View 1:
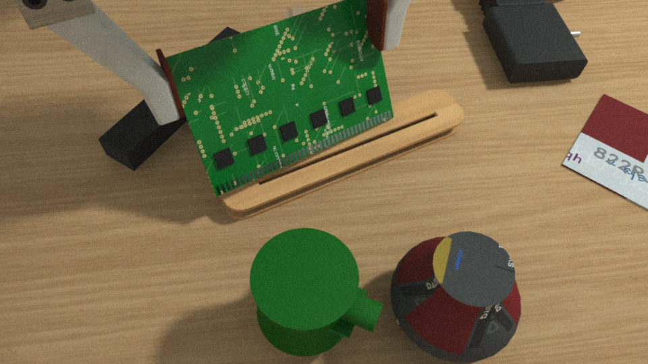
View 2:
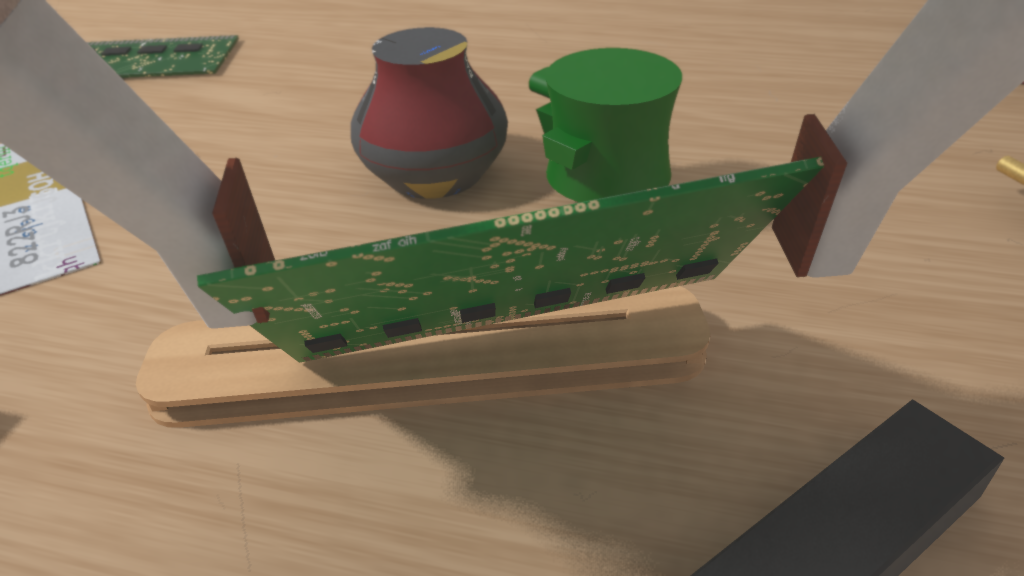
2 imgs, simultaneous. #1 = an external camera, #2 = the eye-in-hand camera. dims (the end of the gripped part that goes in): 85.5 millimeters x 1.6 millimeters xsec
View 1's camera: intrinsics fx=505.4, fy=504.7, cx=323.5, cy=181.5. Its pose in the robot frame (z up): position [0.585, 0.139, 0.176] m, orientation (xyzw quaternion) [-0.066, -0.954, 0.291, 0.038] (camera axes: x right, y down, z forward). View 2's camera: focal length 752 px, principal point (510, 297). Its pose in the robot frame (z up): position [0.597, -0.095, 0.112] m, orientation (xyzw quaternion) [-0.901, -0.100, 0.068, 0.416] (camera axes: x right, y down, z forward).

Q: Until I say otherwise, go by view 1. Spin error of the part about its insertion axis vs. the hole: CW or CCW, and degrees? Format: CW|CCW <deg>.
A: CCW 7
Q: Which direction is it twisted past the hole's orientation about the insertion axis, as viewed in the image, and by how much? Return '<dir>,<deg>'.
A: counterclockwise,7
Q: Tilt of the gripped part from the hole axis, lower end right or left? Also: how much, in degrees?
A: right, 17°
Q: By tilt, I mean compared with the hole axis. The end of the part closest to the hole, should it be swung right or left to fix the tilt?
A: It should be swung left.
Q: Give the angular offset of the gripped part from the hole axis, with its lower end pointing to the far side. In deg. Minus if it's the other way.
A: -30
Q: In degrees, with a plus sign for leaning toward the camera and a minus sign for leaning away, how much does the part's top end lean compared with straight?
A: -30°
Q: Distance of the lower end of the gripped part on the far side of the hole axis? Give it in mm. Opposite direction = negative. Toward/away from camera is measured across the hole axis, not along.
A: -8.3
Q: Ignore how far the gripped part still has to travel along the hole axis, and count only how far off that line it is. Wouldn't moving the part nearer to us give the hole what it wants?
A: No
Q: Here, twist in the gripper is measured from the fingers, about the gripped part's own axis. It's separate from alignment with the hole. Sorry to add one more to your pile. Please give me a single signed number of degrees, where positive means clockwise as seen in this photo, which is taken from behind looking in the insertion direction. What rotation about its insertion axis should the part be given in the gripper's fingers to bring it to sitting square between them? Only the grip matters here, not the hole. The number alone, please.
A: 7
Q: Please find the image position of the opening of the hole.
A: (352, 146)
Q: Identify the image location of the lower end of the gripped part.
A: (311, 153)
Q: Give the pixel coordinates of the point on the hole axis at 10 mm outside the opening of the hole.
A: (354, 131)
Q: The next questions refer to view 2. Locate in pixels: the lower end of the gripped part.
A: (510, 316)
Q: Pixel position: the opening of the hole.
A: (420, 331)
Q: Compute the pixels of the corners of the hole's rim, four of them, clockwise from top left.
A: (217, 345), (618, 311), (620, 317), (215, 352)
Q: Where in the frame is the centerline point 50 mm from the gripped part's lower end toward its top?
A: (519, 228)
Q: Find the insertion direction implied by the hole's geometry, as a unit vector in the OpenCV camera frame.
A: [0.04, 0.76, 0.64]
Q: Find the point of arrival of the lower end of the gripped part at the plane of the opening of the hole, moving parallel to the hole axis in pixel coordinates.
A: (511, 328)
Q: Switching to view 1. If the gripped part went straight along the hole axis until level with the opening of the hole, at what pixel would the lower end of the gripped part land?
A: (311, 158)
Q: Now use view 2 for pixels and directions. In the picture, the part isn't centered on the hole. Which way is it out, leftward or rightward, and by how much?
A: Rightward, 18.6 mm
